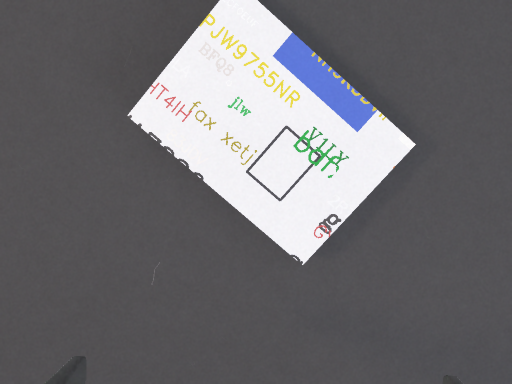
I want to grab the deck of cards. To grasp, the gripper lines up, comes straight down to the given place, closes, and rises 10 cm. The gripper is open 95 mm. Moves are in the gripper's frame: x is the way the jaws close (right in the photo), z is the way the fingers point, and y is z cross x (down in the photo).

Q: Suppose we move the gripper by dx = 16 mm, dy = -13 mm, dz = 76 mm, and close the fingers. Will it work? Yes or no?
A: No

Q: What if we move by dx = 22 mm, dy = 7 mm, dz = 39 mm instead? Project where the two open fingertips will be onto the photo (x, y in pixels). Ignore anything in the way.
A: (191, 330) and (463, 344)
